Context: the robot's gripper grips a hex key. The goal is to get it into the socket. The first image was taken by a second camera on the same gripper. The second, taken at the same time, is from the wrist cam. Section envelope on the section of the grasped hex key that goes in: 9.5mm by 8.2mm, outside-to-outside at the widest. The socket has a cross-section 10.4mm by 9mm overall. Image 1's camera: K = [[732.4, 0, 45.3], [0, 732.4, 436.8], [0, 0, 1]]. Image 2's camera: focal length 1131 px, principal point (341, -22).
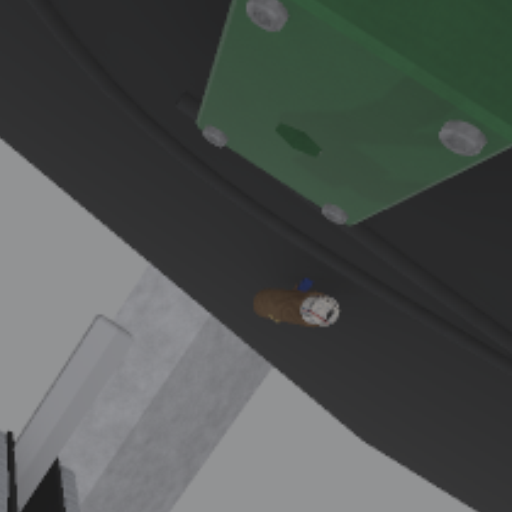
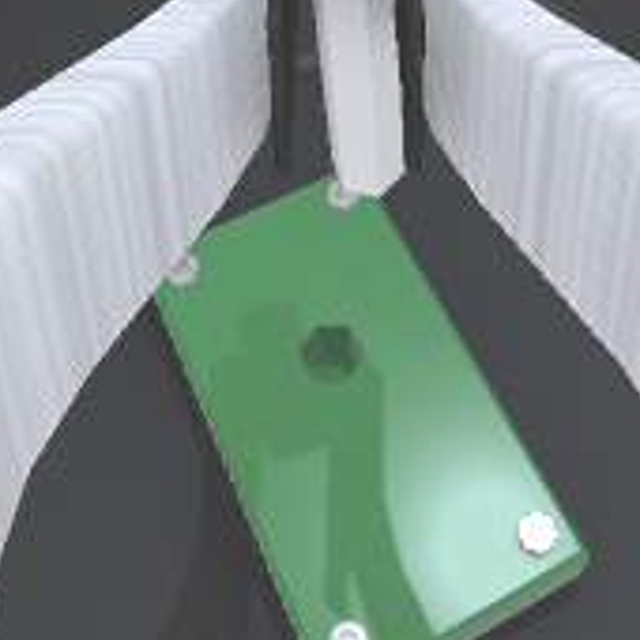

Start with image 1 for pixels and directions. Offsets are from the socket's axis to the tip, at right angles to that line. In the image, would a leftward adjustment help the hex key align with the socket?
No
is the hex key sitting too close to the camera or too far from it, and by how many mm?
too far from the camera, 3.0 mm
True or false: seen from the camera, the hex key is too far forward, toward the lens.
False
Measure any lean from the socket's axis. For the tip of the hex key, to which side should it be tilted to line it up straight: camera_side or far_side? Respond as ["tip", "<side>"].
["tip", "far_side"]
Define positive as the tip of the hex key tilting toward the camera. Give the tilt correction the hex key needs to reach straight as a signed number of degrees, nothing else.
-4
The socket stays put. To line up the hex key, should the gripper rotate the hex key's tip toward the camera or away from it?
Rotate the tip 4° away from the camera.
